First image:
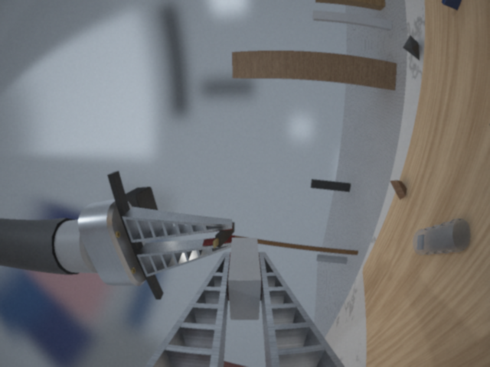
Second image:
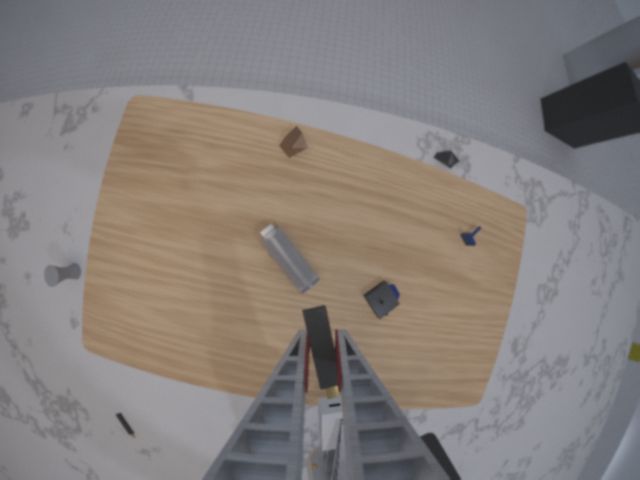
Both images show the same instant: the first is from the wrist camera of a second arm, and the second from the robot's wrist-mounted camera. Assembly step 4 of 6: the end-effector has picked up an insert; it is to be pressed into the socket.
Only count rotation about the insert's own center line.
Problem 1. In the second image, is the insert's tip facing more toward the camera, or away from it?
away
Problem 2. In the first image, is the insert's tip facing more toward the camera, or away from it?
toward
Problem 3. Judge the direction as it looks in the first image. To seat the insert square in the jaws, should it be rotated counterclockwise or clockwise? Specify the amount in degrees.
counterclockwise, 9°
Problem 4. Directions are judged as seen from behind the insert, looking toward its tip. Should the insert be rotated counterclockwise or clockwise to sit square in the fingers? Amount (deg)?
clockwise, 9°
